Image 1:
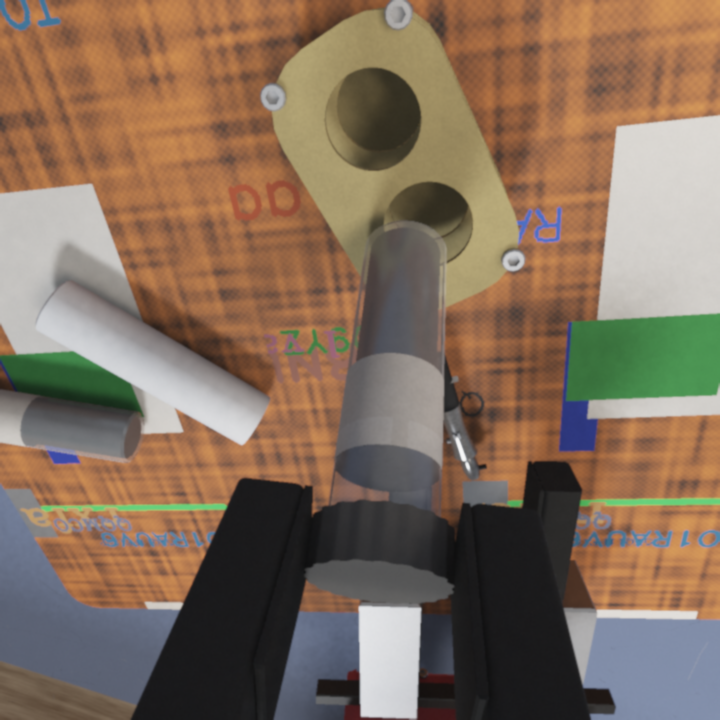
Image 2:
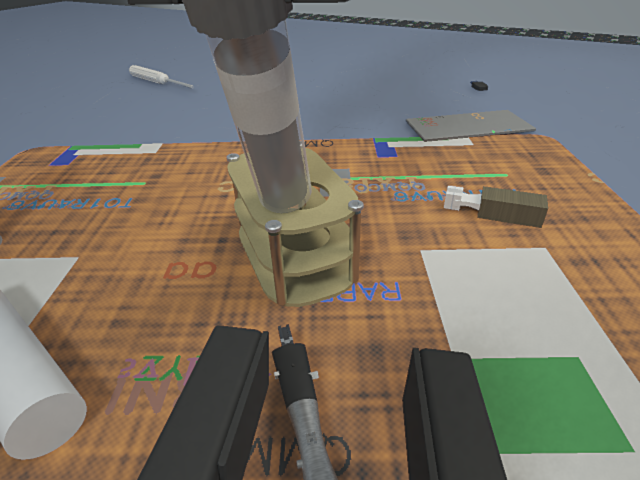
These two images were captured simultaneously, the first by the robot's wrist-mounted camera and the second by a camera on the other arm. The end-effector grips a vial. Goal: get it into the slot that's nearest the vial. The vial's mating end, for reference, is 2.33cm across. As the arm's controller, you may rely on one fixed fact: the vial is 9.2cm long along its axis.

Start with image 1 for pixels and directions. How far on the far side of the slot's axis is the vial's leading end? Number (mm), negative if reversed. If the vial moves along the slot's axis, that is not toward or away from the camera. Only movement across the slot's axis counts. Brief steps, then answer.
Image 1: tip at (405, 250), slot at (428, 226)
Image 2: tip at (285, 192), slot at (301, 194)
Let g be the gap along the axis, d the offset away from image 1's camera, and s the offset to the right in image 1
s ≈ -5.9 mm
In image 1 it looks 6.5 mm out along the axis: 0.33 g + 0.94 d + 0.05 s = 6.5
In image 2 it looks 1.2 mm out along the axis: 0.86 g - 0.49 d - 0.1 s = 1.2
Solving: g = 4.0 mm, d = 5.8 mm
So: 5.8
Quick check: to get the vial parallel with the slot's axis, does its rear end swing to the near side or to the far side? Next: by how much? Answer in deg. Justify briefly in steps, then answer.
If it were straight, the vial would be seen about 22° from end-on
It's seen about 43° from end-on
Its rear end leans 43 - 22 = 21° to the far side, so its tip points to the near side
So: near side, 21°
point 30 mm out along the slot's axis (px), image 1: (427, 268)
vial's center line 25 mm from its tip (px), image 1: (400, 316)
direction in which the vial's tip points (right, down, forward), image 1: [0.10, -0.81, 0.58]
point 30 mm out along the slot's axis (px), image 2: (297, 131)
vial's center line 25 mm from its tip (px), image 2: (275, 152)
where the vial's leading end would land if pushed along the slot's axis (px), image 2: (285, 200)
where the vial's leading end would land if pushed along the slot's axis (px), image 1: (406, 245)
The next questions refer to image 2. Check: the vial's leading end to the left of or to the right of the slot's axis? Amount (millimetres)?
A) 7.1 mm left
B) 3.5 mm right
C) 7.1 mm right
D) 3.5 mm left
A
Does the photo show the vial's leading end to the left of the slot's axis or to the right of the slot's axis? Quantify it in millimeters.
left, 7.1 mm
